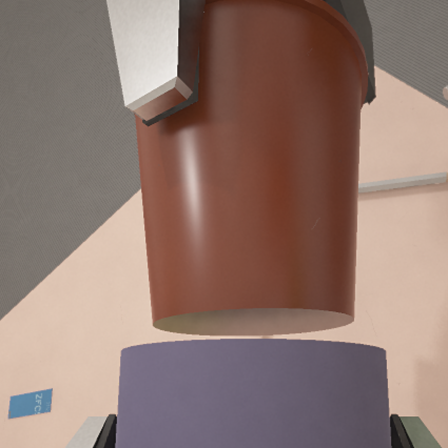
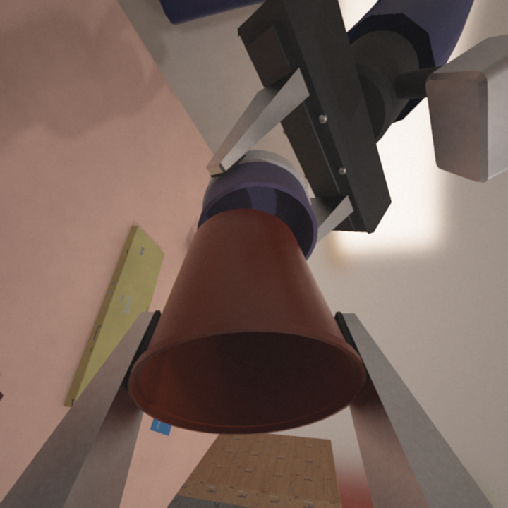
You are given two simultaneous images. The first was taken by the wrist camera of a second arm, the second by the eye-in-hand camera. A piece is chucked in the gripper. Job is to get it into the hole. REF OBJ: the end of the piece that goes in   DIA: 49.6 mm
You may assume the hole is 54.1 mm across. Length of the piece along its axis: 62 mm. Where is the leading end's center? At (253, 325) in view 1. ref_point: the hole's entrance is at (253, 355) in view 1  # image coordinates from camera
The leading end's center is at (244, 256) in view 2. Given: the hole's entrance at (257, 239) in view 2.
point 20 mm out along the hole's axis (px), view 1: (253, 272)
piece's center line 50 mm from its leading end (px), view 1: (248, 142)
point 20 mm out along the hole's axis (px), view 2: (257, 266)
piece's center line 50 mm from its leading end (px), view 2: (247, 356)
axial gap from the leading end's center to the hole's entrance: 8.1 mm
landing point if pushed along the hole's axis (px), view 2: (244, 245)
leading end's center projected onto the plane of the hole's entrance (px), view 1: (253, 357)

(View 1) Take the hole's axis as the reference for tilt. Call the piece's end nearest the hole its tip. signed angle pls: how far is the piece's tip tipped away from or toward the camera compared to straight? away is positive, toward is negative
+2°

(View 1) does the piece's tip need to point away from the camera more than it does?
no

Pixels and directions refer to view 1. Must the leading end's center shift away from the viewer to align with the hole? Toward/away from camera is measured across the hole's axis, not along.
no

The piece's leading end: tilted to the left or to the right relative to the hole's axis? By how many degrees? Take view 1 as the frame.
right, 1°

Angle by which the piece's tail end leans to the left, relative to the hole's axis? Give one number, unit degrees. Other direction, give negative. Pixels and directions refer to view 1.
1
